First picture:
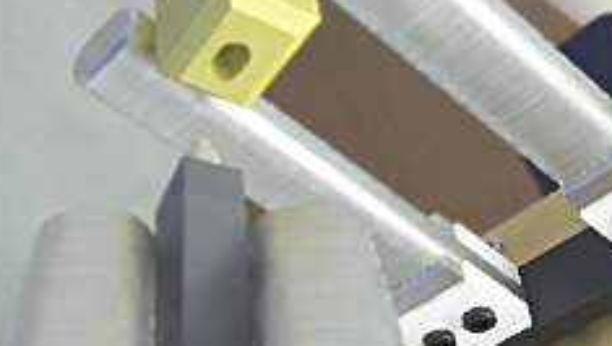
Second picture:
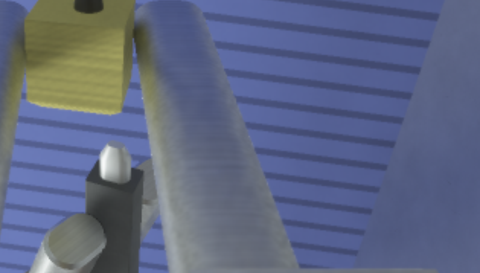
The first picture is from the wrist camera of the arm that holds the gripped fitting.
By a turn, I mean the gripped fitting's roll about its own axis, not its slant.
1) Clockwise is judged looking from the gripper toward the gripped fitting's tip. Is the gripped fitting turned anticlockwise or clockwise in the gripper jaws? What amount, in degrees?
Clockwise, 21°

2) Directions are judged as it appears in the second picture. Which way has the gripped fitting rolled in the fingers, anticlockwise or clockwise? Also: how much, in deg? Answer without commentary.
Anticlockwise, 21°
